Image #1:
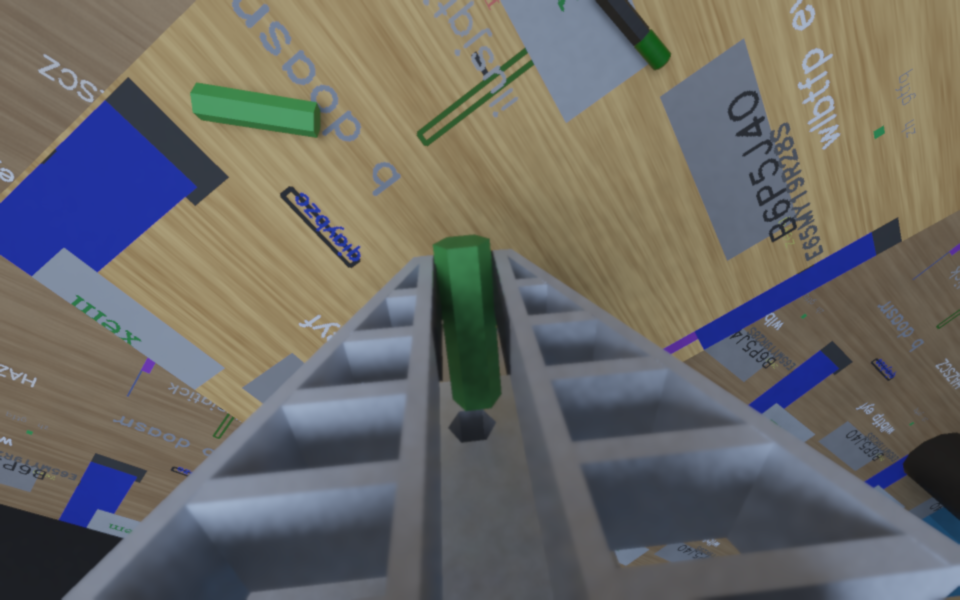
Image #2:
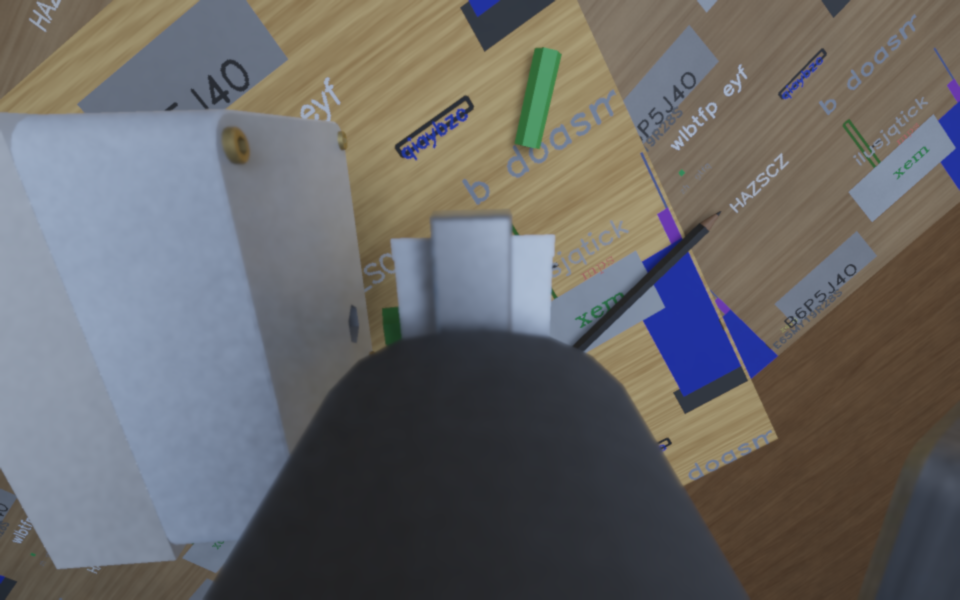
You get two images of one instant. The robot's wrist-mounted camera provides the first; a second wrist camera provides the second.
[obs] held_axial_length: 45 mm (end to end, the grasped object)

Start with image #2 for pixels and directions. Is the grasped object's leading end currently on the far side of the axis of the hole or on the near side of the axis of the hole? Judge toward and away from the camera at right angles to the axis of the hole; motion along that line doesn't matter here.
far side
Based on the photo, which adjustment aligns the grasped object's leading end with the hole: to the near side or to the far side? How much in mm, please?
near side, 1.7 mm
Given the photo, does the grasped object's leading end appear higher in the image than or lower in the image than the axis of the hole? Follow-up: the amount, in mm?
lower, 1.6 mm
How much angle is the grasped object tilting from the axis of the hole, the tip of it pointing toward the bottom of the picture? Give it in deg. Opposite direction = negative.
+3
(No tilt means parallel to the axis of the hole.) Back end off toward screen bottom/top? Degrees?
Toward screen top, 3°
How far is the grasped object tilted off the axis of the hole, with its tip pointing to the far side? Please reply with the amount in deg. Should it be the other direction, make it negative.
-6
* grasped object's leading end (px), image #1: (477, 396)
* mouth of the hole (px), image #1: (472, 425)
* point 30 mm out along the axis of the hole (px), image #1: (463, 339)
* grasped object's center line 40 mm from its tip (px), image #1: (463, 260)
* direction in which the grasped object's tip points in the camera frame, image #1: [0.08, 0.92, 0.38]
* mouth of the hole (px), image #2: (353, 324)
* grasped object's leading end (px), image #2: (384, 327)
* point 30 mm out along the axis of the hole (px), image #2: (445, 319)
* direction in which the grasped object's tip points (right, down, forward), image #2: [-0.98, 0.10, -0.16]
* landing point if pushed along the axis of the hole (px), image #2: (355, 328)
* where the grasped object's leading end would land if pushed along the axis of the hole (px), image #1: (479, 421)
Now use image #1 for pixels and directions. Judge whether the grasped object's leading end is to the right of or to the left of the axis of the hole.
right
